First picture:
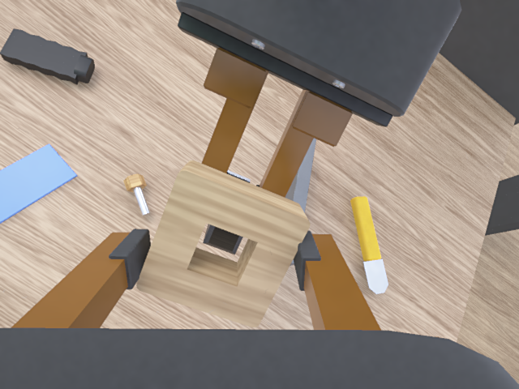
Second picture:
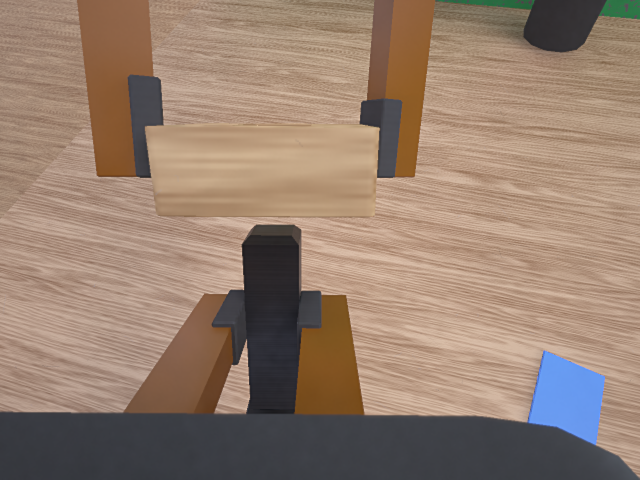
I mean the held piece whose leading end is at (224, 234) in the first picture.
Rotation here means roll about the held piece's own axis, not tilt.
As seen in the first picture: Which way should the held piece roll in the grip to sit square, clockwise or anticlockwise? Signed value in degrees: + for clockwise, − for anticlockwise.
-23
